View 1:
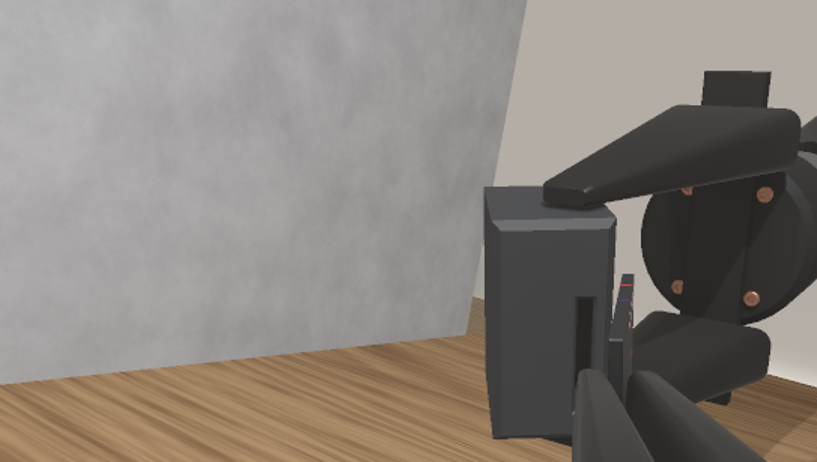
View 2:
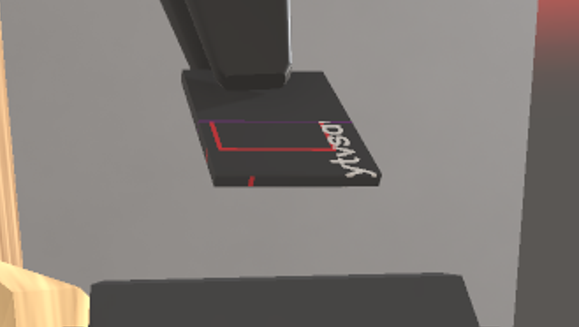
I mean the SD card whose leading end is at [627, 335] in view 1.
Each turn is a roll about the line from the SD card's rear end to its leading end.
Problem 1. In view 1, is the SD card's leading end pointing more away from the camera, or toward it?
away
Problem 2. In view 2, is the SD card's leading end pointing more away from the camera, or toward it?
toward
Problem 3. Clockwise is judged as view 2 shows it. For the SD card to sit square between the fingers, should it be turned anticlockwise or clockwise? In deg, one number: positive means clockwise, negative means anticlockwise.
-4.9
